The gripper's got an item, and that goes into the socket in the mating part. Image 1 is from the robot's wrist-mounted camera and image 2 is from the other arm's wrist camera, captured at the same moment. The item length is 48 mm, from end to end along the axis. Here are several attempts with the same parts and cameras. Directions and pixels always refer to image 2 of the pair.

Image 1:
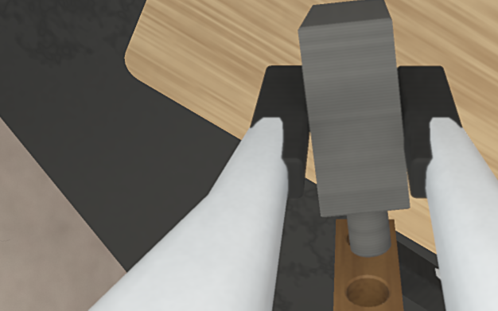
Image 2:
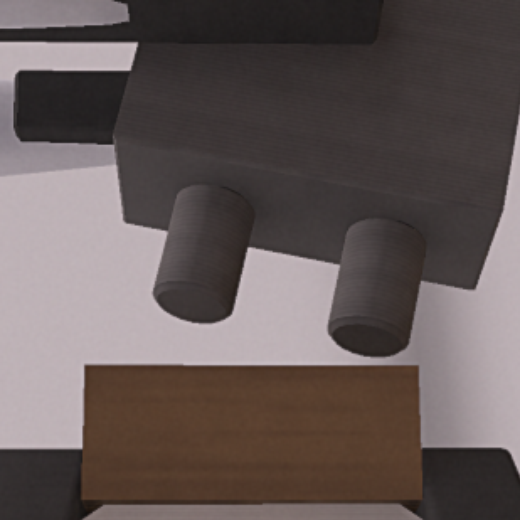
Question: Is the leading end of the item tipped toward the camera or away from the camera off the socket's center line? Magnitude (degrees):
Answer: 7 deg toward
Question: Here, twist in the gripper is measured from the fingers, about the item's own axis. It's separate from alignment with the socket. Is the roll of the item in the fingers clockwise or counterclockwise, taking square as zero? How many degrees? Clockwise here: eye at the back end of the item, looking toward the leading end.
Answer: 1 deg clockwise
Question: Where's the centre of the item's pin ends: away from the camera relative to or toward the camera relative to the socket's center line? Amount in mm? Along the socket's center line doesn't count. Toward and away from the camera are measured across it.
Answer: 0.7 mm toward
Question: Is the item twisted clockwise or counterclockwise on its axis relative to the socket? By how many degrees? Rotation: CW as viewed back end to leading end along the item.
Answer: 0 deg
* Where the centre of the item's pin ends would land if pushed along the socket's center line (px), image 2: (279, 384)
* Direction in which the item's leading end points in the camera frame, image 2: [-0.20, 0.93, -0.32]

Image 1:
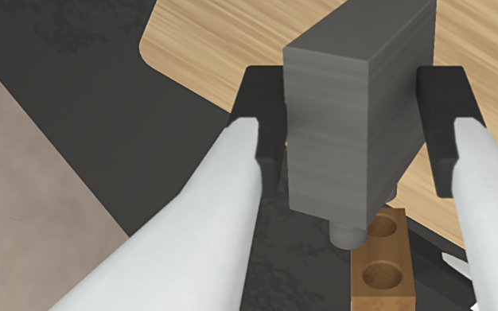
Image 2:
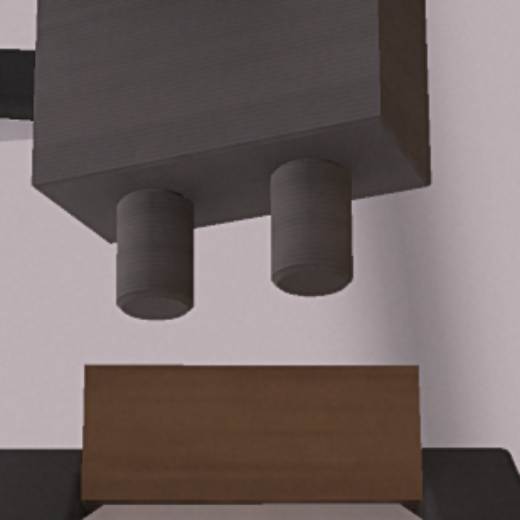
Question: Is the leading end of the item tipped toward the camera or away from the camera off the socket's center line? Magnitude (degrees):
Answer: 0 deg
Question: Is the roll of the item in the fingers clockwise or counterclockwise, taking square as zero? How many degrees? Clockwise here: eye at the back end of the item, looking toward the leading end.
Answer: 24 deg clockwise
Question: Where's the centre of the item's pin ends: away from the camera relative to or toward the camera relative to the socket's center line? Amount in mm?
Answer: 3.9 mm away
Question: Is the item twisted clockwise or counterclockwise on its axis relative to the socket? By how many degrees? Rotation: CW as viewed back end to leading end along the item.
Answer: 24 deg clockwise
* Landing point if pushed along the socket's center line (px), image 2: (231, 398)
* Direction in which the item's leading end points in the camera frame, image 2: [0.01, 0.98, -0.22]

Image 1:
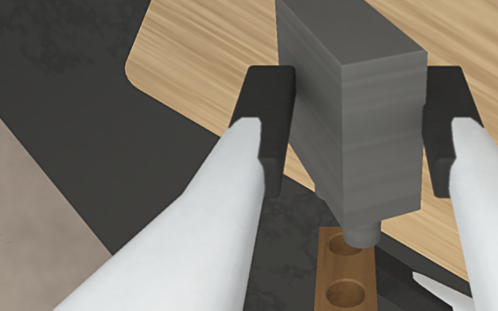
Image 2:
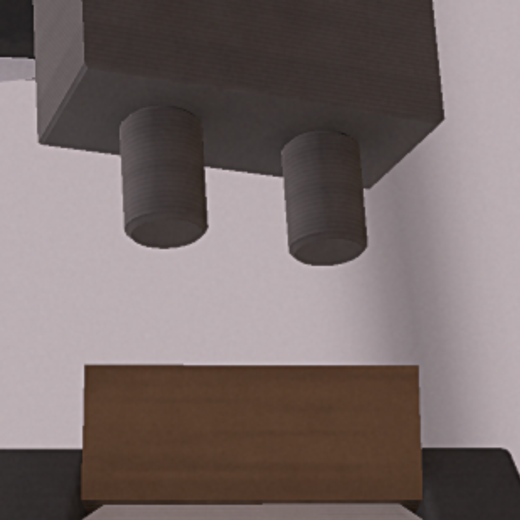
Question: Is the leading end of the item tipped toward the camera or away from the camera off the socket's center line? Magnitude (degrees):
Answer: 1 deg toward
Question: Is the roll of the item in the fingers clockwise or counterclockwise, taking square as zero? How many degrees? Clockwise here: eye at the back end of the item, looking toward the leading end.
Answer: 22 deg counterclockwise
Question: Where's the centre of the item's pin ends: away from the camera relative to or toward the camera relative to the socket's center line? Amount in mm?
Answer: 0.1 mm toward
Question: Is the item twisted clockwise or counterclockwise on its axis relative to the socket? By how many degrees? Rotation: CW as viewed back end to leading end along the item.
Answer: 22 deg counterclockwise
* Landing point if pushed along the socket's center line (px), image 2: (250, 386)
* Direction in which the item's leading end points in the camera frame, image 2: [0.07, 0.97, -0.23]

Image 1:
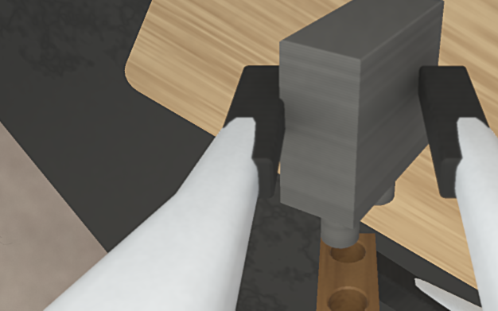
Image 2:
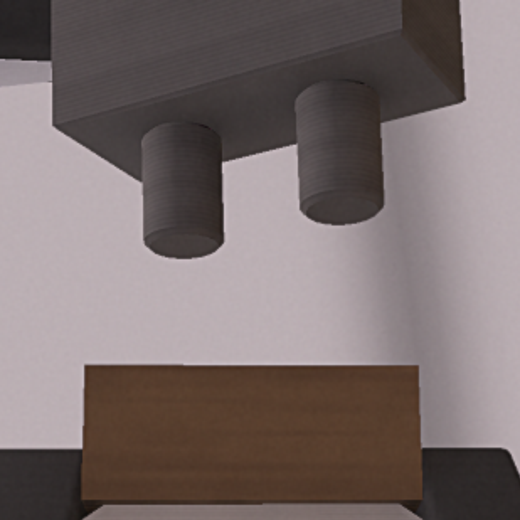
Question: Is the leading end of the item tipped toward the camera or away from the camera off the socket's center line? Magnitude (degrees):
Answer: 2 deg away
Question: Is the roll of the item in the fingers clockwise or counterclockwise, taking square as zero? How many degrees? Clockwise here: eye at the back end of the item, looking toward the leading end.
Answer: 29 deg clockwise
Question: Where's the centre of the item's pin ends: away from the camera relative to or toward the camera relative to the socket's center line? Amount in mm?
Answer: 2.5 mm toward
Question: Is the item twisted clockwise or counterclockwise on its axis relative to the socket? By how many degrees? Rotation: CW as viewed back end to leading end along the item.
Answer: 29 deg clockwise
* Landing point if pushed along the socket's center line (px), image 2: (261, 378)
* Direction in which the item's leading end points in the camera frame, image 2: [0.03, 0.98, -0.19]

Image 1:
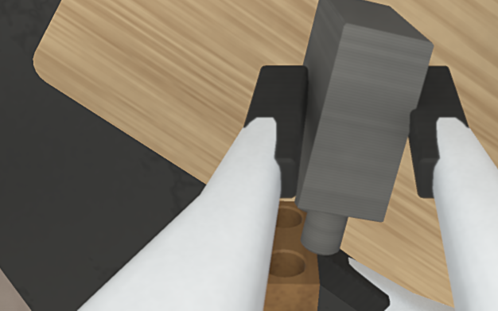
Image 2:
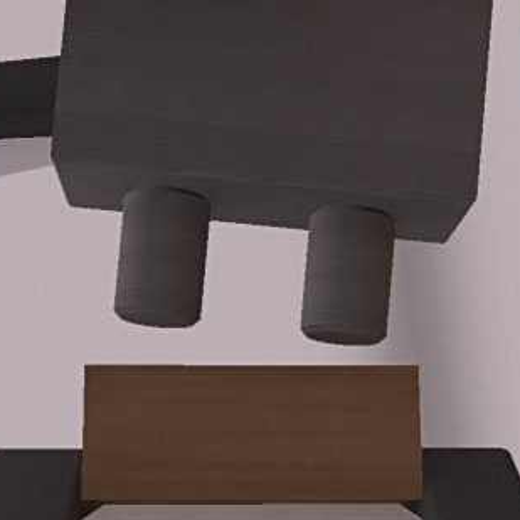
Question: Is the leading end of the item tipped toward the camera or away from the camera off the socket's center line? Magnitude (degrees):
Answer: 9 deg away
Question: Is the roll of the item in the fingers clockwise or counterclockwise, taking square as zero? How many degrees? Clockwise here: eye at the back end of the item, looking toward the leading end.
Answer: 8 deg counterclockwise
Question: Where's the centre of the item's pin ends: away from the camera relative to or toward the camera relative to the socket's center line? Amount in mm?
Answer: 6.6 mm toward
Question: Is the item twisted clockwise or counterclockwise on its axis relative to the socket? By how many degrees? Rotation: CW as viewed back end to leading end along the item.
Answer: 2 deg counterclockwise
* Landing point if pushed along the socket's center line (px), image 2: (250, 365)
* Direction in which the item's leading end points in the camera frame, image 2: [-0.09, 0.99, -0.06]

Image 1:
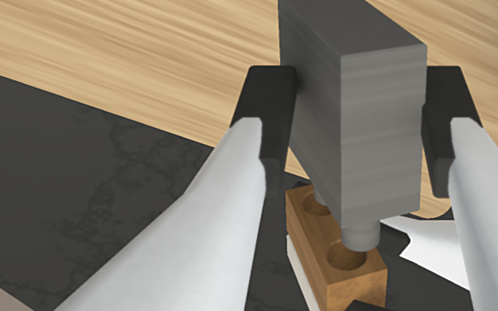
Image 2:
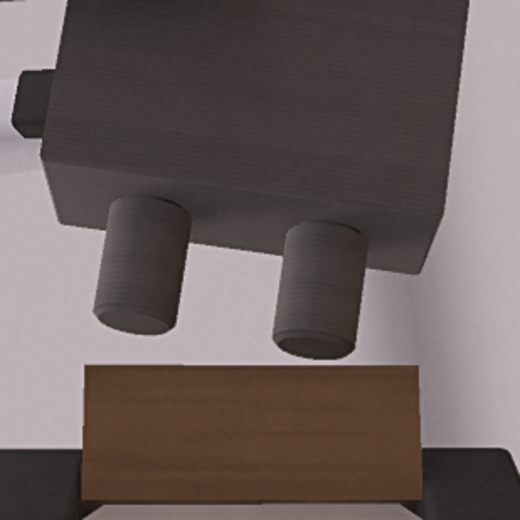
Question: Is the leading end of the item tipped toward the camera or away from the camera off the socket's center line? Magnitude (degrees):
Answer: 2 deg away
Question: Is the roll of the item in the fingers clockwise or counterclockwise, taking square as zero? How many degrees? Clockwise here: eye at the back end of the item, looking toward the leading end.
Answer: 22 deg counterclockwise
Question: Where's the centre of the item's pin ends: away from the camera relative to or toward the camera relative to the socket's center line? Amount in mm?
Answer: 1.9 mm toward
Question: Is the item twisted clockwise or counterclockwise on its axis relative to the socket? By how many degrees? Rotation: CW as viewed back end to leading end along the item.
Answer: 1 deg counterclockwise
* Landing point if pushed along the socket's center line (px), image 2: (223, 380)
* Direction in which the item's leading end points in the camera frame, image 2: [-0.13, 0.97, -0.19]
